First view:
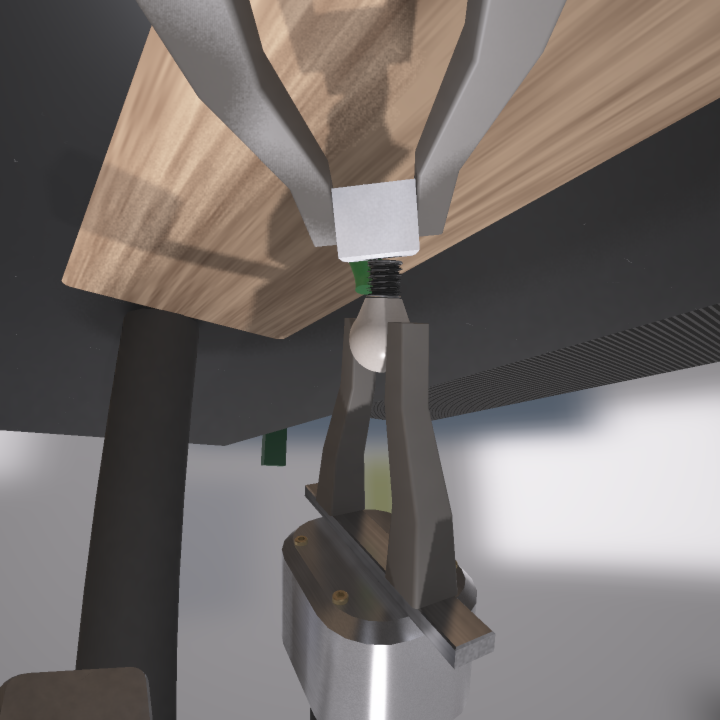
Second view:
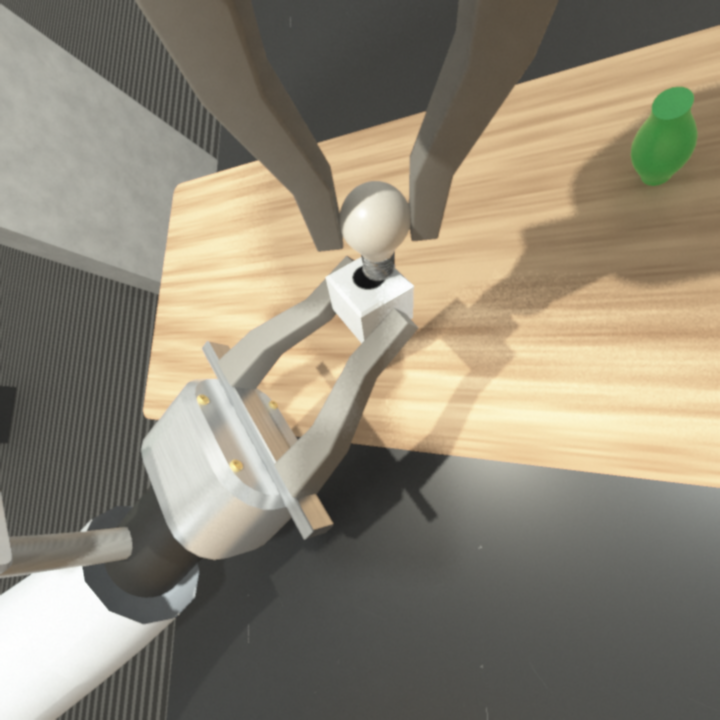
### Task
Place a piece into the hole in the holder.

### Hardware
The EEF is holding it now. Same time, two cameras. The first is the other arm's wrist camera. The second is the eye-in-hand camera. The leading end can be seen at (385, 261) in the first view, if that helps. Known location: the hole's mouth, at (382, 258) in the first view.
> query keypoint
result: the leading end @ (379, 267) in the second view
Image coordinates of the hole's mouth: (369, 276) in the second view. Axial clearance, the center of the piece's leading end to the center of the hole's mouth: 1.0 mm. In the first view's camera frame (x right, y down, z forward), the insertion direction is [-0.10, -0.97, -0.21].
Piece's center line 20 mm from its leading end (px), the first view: (382, 322)
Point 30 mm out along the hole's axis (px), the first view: (390, 351)
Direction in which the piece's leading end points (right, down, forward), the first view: [0.03, -0.99, -0.13]
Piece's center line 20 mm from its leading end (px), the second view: (375, 231)
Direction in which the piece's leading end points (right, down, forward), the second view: [0.11, 0.37, 0.92]
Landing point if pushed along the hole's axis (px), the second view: (379, 269)
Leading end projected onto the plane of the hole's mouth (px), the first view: (384, 258)
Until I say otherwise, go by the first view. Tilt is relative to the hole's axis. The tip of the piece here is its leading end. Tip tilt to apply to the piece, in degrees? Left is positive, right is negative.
+7°
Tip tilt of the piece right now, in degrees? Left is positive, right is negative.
-7°
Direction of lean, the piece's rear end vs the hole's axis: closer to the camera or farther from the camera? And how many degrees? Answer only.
5° closer
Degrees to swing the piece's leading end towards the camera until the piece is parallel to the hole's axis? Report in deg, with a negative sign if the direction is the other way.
5
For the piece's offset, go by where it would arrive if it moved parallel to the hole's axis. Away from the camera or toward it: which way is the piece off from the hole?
away
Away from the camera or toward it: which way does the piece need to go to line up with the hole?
toward
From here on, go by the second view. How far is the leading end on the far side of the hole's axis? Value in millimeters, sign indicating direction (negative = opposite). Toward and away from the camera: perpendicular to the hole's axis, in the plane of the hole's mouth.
3.1
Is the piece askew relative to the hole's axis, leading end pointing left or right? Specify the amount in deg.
1° right
